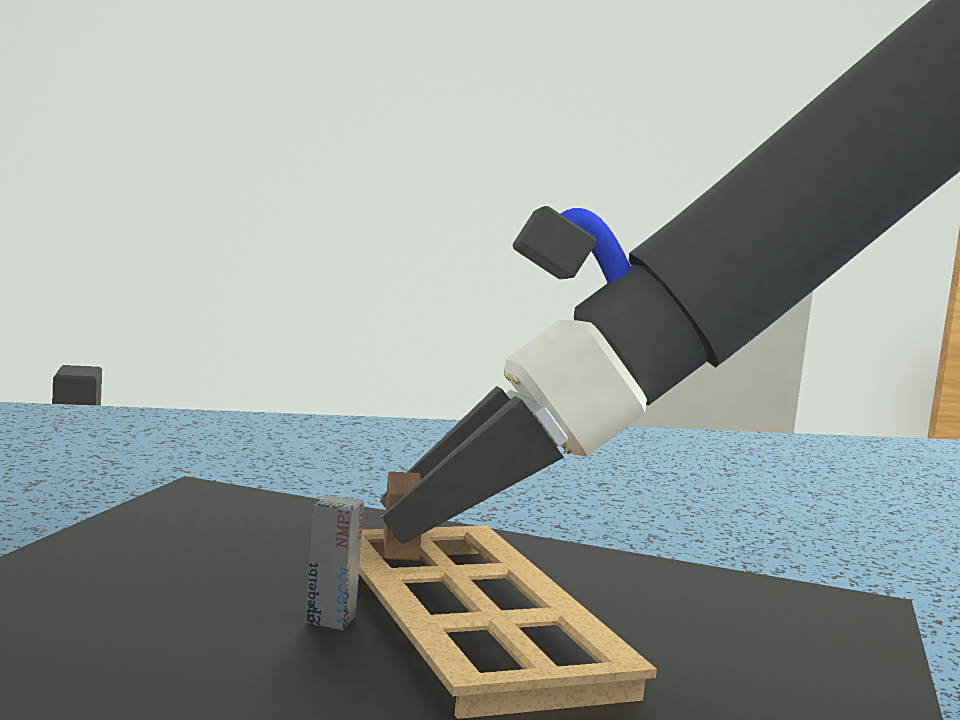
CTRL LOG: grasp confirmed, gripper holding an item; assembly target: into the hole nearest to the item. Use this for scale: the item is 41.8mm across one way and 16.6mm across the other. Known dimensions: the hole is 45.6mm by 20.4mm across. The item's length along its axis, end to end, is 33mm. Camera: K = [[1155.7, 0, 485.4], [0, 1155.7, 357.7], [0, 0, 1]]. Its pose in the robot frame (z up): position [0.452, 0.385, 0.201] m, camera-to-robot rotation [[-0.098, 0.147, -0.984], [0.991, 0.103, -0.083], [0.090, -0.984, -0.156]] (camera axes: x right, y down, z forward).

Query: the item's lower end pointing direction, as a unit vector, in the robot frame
[0.02, 0.01, -1.00]
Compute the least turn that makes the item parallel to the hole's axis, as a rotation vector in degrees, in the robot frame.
[0, 1, 0]
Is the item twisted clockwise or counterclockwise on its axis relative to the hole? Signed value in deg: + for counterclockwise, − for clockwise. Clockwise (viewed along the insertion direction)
-16
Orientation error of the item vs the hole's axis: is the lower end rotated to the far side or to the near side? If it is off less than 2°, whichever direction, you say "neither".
neither
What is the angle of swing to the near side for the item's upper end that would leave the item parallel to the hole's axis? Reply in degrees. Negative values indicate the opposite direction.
1
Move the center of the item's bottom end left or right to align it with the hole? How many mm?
0.6 mm left
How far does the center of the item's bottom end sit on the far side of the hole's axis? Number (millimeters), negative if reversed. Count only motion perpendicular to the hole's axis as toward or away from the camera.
-0.9
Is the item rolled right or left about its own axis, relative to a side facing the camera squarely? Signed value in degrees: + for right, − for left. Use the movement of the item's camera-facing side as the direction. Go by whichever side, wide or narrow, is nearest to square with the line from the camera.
3
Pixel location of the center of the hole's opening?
[399, 549]
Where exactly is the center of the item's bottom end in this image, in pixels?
[400, 546]
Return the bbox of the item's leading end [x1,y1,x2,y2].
[385, 534, 417, 560]
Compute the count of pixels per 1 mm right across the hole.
2.0
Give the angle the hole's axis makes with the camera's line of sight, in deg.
71
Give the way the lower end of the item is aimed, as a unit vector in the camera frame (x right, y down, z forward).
[-0.08, 0.99, 0.14]
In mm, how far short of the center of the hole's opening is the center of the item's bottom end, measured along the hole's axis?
1.9 mm
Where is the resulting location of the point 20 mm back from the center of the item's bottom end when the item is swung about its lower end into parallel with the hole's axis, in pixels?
[403, 508]
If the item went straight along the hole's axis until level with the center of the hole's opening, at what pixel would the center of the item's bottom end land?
[400, 550]
